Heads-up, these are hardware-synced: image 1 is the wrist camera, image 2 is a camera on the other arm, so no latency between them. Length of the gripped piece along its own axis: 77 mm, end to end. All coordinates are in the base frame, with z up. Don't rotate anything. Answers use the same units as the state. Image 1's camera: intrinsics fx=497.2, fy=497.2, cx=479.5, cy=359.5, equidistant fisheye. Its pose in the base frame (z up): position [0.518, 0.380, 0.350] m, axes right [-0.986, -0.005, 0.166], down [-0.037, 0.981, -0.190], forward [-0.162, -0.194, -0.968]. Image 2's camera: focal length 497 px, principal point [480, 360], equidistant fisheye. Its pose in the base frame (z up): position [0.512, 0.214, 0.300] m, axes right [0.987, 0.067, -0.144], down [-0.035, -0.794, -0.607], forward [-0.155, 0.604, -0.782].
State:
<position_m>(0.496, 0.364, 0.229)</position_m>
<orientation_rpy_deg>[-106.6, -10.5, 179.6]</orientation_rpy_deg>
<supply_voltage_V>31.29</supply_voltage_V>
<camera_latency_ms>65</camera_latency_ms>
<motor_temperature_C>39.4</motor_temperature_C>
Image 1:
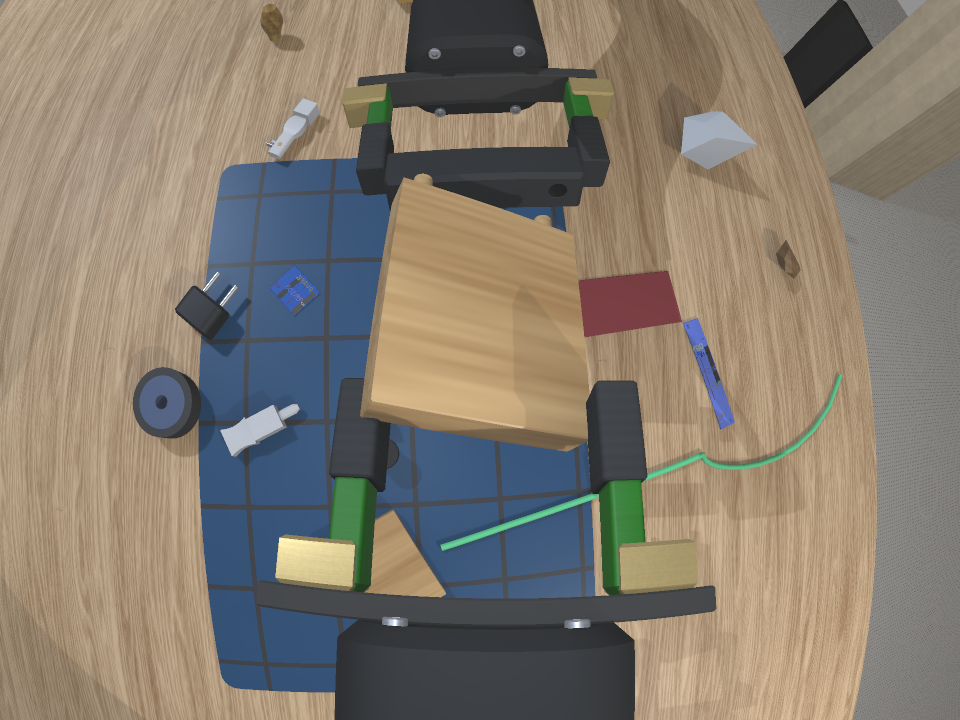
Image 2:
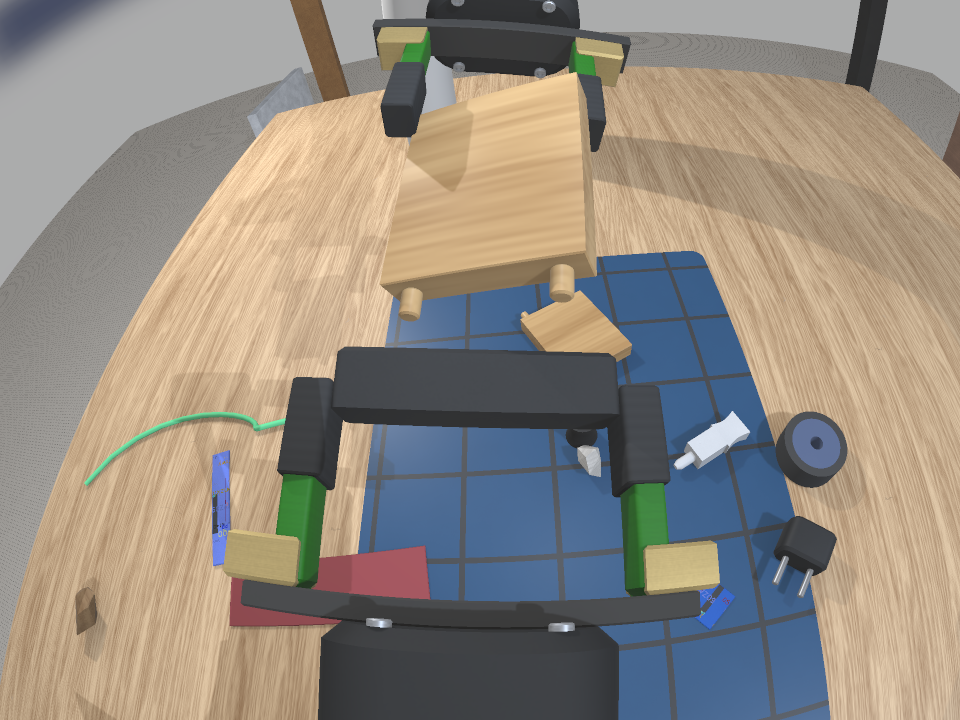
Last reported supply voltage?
31.29 V
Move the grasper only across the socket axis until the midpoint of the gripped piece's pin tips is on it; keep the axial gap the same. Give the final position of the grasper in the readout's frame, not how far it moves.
(0.490, 0.366, 0.223)
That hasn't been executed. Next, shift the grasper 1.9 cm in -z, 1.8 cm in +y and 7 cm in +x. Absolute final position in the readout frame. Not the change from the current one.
(0.566, 0.382, 0.210)
